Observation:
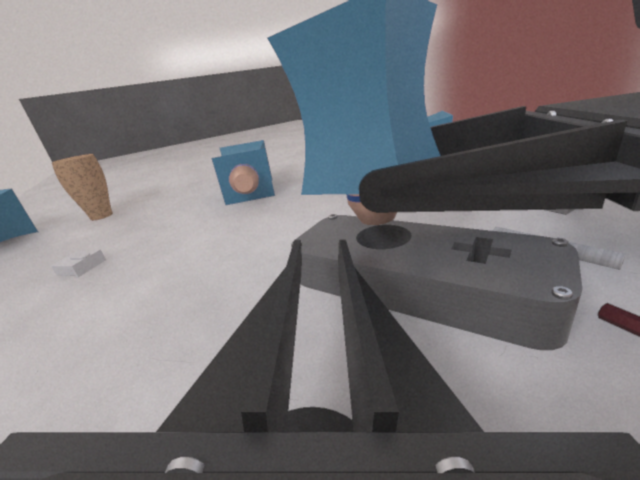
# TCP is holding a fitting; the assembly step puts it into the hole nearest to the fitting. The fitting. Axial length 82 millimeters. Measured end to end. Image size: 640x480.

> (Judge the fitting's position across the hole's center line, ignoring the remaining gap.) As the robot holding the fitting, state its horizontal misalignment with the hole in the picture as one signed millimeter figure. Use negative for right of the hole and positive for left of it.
+2.1 mm
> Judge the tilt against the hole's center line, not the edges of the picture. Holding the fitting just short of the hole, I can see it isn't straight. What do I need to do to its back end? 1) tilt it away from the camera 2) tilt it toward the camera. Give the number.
2
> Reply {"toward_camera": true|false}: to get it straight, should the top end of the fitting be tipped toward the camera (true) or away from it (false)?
{"toward_camera": true}
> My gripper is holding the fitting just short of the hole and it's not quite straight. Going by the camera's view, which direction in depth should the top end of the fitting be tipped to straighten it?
Toward the camera
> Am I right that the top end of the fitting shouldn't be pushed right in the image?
No
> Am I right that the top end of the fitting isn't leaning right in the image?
Yes
